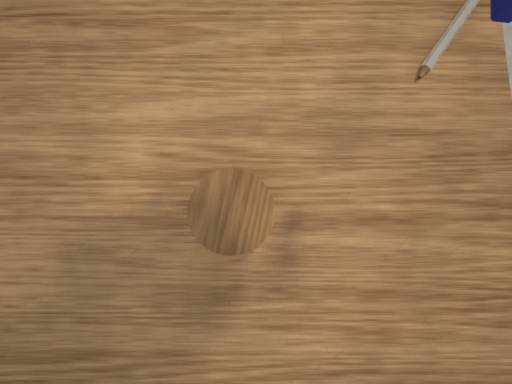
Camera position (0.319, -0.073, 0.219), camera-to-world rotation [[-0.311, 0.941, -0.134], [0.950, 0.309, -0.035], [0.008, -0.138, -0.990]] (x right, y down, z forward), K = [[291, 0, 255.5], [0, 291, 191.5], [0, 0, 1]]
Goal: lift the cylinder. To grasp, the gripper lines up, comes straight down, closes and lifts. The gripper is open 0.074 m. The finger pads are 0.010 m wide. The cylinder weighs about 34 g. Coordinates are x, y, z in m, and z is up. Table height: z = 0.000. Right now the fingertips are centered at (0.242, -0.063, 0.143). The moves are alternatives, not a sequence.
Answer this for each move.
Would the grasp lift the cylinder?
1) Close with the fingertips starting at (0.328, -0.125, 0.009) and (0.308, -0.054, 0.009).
Yes.
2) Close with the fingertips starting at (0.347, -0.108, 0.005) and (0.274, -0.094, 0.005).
Yes.
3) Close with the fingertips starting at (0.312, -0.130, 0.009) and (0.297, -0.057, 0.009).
Yes.
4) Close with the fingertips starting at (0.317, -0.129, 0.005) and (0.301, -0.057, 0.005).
Yes.
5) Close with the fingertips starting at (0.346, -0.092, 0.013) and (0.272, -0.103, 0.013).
Yes.
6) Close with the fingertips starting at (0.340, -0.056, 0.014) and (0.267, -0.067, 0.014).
No.
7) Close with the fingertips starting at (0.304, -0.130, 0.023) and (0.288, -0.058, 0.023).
No.
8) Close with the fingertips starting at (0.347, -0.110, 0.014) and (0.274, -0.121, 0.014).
No.
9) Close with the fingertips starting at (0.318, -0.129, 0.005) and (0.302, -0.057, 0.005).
Yes.
